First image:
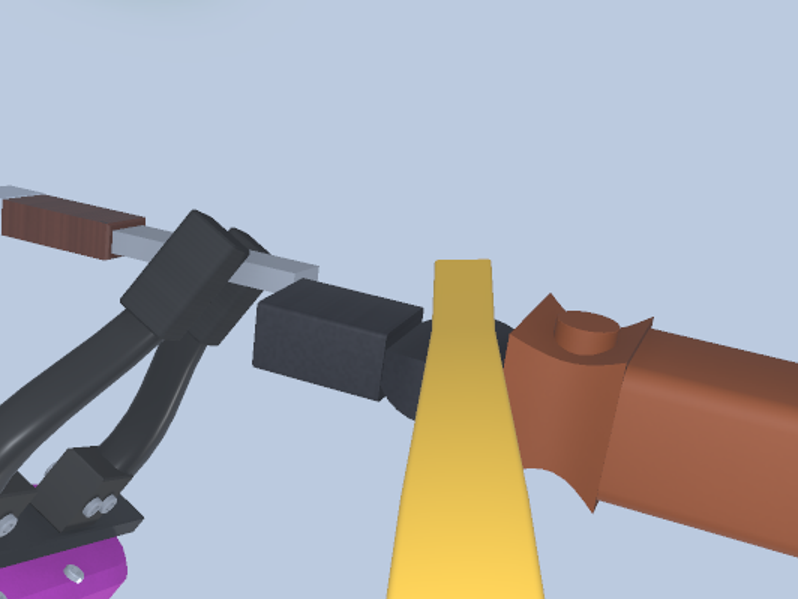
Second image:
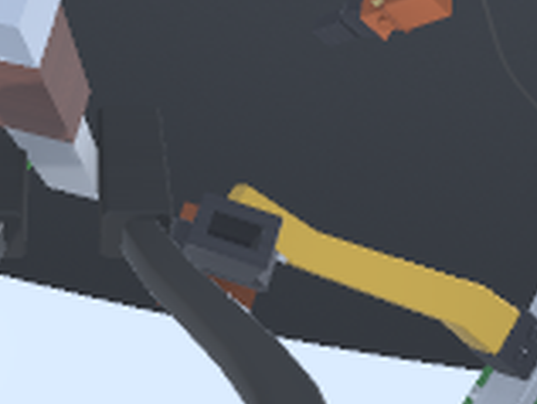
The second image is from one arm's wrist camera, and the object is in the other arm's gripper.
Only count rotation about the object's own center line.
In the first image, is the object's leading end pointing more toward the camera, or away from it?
away
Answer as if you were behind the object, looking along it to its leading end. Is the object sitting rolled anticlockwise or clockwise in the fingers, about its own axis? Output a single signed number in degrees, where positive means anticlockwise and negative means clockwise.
-17
